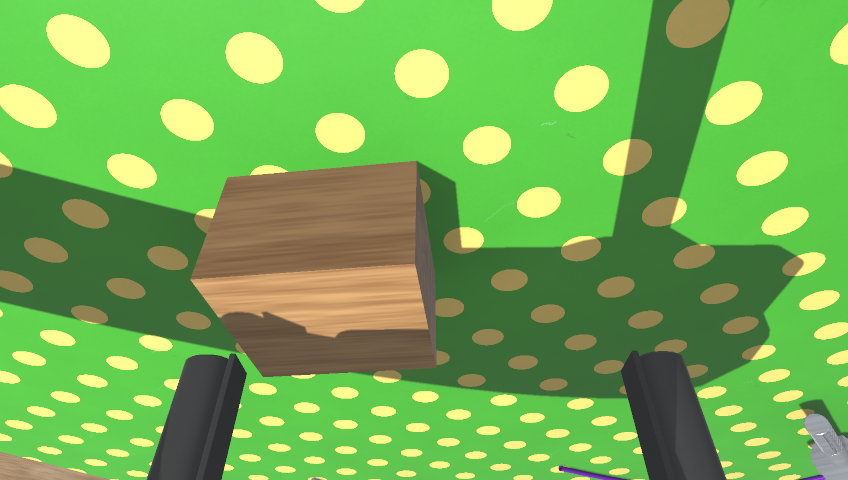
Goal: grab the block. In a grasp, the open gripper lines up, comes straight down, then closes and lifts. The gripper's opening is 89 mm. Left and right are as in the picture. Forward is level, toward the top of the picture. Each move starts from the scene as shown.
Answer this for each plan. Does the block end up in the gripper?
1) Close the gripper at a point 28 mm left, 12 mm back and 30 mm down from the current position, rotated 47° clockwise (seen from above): Yes
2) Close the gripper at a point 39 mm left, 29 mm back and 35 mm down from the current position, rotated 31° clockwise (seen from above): No
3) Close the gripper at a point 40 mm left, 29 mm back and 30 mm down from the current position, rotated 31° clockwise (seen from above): No
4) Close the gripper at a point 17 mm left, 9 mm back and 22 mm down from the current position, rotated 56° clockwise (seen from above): Yes
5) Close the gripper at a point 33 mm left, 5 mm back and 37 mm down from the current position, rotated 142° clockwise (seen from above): Yes
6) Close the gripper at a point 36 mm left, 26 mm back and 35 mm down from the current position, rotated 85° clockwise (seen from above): Yes
